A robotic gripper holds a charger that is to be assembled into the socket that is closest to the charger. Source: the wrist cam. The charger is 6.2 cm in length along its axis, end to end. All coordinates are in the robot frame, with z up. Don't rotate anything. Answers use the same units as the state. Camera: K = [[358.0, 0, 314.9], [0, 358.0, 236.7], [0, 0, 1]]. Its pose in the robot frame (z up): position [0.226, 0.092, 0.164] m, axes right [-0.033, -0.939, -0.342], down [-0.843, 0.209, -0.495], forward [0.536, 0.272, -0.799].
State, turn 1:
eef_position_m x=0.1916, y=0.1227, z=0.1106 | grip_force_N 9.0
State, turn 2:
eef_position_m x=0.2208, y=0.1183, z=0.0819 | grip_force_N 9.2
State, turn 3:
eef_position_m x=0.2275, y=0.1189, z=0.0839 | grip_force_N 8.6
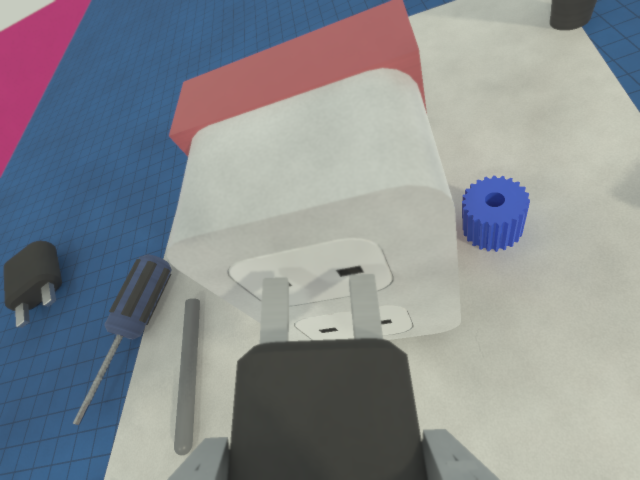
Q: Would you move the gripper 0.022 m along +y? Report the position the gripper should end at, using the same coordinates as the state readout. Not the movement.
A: x=0.2275, y=0.1409, z=0.0839
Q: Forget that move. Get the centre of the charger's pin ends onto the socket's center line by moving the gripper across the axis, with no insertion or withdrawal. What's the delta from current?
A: x=0.0000, y=0.0046, z=-0.0089
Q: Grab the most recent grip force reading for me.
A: 8.6 N
